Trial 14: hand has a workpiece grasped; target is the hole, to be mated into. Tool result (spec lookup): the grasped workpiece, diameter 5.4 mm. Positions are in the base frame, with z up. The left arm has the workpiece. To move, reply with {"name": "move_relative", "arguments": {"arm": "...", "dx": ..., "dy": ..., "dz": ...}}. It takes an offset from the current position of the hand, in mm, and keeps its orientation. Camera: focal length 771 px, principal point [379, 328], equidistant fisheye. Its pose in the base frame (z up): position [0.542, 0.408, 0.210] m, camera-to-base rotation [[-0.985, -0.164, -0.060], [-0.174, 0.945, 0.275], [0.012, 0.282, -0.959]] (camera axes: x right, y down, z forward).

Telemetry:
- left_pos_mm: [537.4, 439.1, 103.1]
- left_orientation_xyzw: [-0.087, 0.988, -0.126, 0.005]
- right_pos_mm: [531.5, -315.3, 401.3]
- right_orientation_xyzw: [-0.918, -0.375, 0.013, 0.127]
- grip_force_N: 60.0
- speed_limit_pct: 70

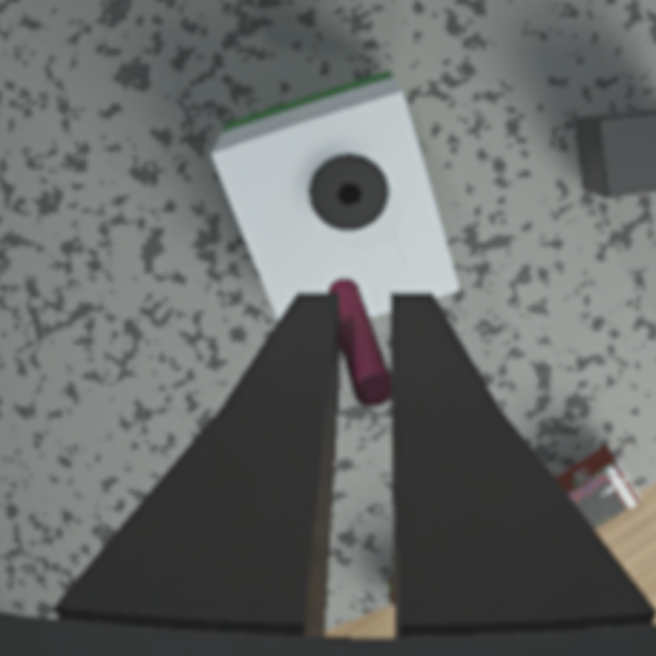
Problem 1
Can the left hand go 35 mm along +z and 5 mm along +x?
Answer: {"name": "move_relative", "arguments": {"arm": "left", "dx": 5.0, "dy": 0.0, "dz": 35.0}}
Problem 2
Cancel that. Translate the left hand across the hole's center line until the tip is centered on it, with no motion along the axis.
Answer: {"name": "move_relative", "arguments": {"arm": "left", "dx": -4.0, "dy": 2.9, "dz": -1.0}}
